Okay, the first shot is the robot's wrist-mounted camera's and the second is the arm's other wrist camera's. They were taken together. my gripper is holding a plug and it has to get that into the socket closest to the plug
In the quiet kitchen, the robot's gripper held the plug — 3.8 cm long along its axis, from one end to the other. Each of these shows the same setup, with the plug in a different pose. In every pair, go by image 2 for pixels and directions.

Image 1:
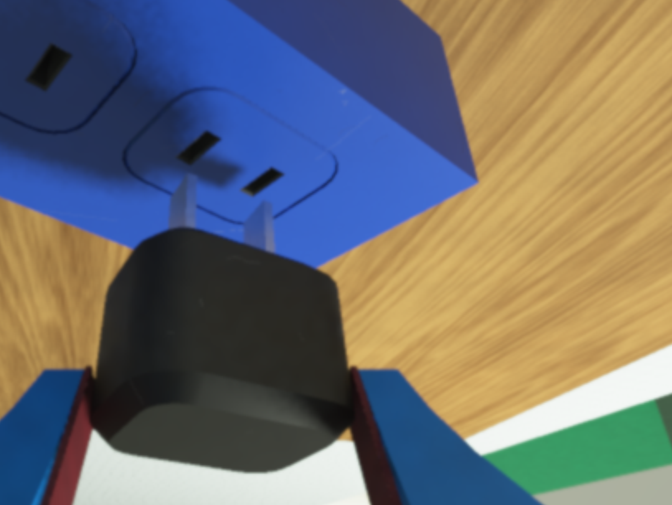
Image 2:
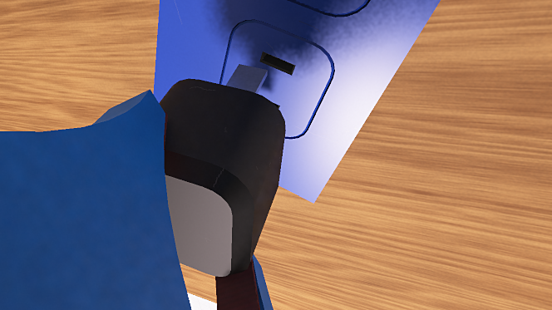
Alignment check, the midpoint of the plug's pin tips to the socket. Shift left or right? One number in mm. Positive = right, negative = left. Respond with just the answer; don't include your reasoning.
2.4
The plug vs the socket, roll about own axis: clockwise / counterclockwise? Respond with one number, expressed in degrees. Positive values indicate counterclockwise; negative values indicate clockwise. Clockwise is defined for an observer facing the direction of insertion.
11.3
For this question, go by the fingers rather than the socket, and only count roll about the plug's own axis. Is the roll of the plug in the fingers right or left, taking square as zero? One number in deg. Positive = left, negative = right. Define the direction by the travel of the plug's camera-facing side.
-27.7
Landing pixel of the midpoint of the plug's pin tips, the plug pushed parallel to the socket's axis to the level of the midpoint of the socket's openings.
(260, 80)

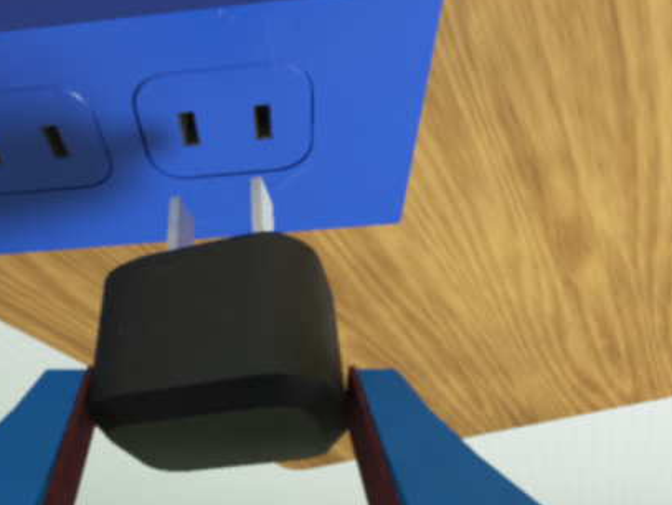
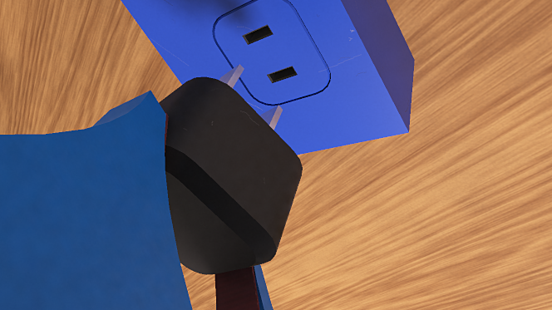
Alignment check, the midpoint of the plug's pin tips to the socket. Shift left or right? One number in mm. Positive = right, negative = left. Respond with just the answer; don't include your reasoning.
-0.4
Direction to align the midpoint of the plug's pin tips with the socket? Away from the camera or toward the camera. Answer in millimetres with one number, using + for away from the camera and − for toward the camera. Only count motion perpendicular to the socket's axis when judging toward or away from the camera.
1.6
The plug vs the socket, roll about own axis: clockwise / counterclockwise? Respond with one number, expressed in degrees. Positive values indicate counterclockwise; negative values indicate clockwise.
12.4
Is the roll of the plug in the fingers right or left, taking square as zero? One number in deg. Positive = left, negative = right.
19.2
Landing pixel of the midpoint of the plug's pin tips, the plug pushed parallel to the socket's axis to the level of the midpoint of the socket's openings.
(273, 51)

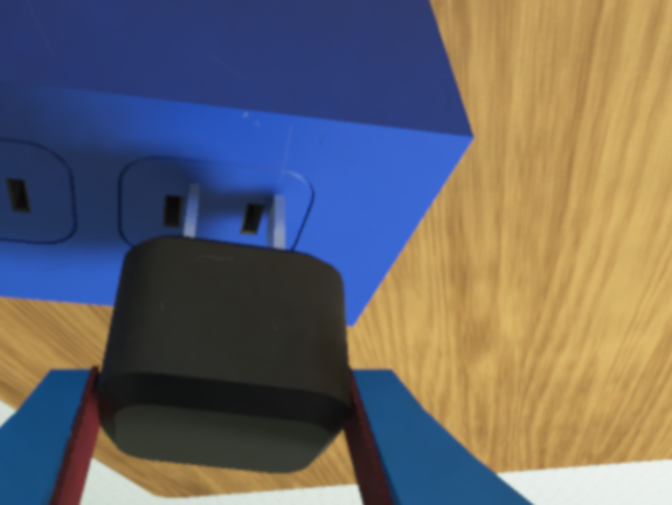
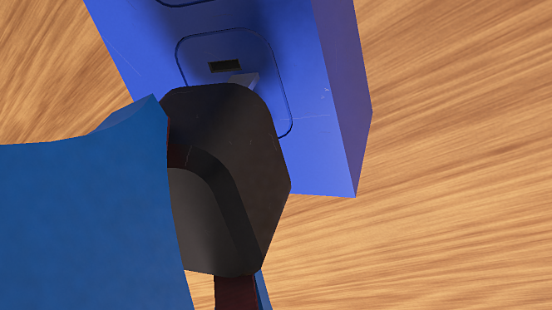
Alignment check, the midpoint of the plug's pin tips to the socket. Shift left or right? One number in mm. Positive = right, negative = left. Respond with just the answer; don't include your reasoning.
-5.3
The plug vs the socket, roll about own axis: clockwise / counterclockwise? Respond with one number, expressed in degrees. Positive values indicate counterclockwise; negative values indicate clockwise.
0.5
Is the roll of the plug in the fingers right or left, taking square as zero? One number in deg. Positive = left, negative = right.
-7.4
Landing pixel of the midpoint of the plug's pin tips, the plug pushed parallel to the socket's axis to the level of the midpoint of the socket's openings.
(254, 98)

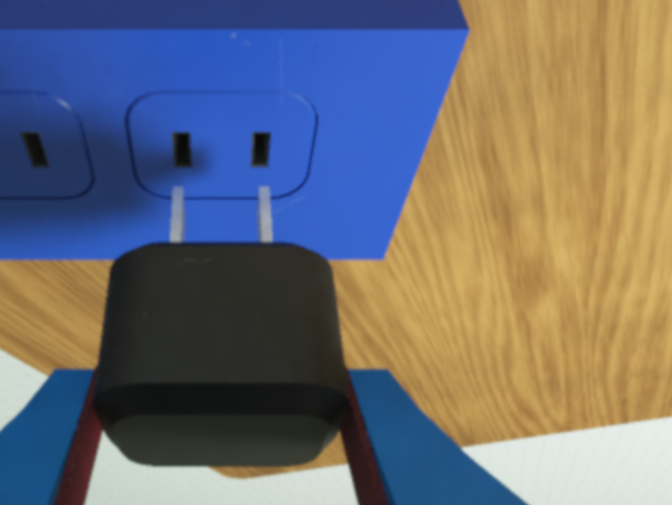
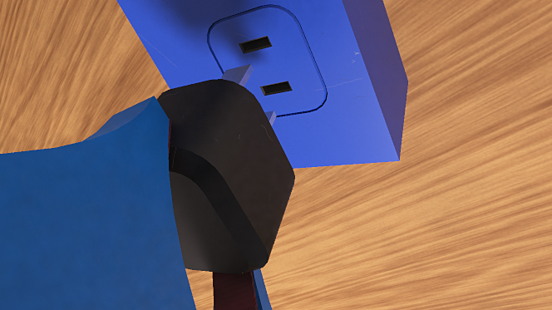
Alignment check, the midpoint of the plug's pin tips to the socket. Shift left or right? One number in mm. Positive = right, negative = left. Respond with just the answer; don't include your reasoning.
0.0
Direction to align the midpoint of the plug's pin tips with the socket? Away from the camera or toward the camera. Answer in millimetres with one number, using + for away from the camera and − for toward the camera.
0.0
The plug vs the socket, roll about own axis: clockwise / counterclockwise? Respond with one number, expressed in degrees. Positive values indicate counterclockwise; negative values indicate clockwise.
0.0
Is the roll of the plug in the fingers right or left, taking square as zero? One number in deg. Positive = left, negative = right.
0.0
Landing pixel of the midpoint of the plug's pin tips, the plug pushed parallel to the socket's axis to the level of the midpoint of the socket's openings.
(265, 67)

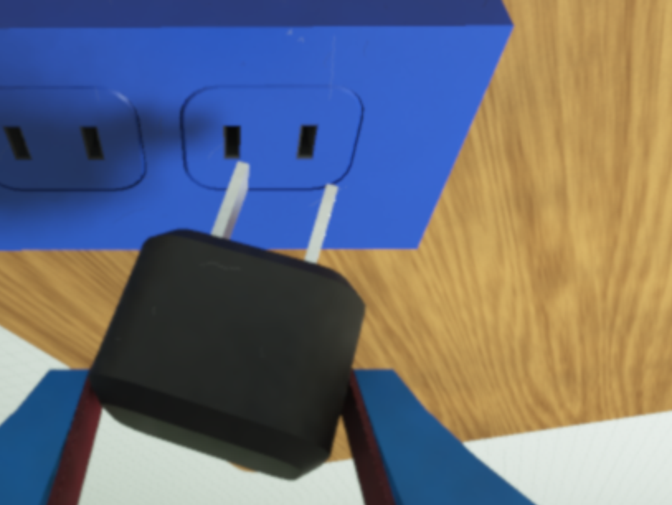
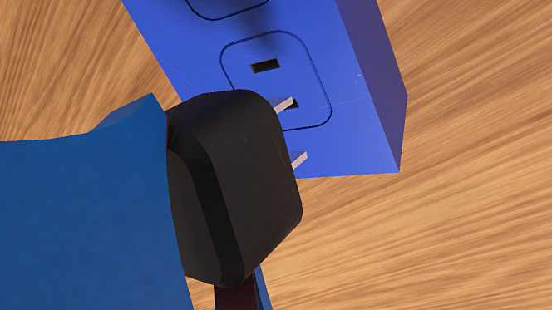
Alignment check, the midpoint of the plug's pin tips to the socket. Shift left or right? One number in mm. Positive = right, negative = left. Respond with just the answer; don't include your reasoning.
-6.9
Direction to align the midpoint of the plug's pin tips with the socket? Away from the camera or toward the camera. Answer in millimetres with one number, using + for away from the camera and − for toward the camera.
4.5
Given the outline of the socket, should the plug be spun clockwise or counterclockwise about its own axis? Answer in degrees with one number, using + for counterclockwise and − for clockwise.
0.3
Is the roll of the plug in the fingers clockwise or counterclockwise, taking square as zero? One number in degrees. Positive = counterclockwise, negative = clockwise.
1.8
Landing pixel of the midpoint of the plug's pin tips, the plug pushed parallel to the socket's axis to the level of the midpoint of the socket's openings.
(305, 83)
